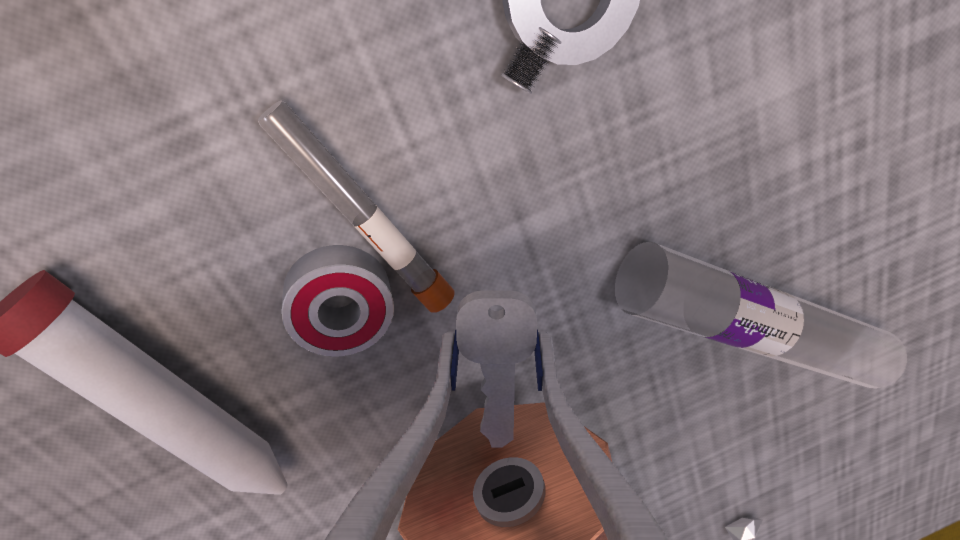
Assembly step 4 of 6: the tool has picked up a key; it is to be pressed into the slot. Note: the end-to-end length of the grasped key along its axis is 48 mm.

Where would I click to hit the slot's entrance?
(507,487)

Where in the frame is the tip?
(496,444)

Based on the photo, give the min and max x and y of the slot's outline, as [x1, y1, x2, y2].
[490, 477, 525, 498]

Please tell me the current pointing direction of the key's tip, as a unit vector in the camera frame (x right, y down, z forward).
[0.01, 0.87, 0.50]

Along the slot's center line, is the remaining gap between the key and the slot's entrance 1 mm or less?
No

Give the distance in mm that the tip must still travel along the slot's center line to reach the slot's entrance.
15.0 mm

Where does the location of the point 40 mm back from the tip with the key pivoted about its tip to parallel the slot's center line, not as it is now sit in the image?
(452,334)

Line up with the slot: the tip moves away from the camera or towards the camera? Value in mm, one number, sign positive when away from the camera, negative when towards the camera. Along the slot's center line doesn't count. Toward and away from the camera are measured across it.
-2.7

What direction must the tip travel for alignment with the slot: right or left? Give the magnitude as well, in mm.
Left, 1.7 mm

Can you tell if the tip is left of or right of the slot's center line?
Right

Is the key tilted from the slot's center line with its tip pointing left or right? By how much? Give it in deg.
Left, 15°

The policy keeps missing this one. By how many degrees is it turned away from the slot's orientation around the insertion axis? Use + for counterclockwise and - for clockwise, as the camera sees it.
-15°
